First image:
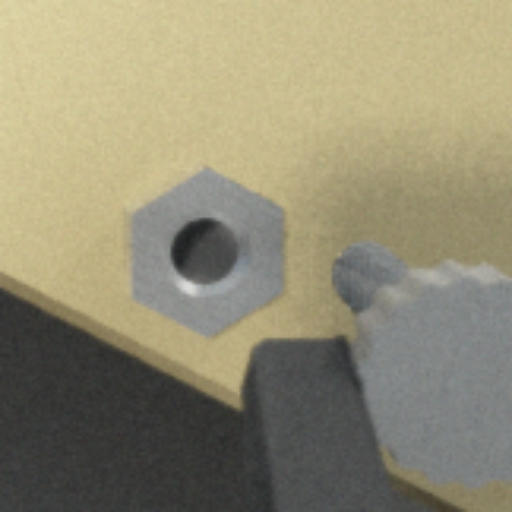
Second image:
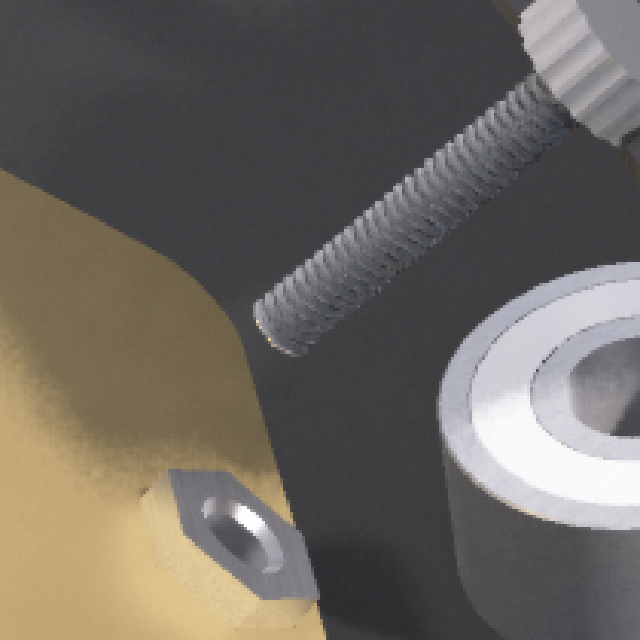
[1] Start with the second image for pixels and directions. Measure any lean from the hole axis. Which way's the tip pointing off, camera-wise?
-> Away from the camera.
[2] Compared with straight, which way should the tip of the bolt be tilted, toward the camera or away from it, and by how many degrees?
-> Toward the camera, 4°
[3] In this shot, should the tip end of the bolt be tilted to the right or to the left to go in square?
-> It should be tilted to the right.
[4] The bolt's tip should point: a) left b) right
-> b
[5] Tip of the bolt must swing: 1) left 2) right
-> 2
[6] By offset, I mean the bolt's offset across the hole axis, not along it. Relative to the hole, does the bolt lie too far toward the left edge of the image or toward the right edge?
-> It lies too far toward the left edge.
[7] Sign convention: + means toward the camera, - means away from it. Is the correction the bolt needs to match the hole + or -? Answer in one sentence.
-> The correction is +.
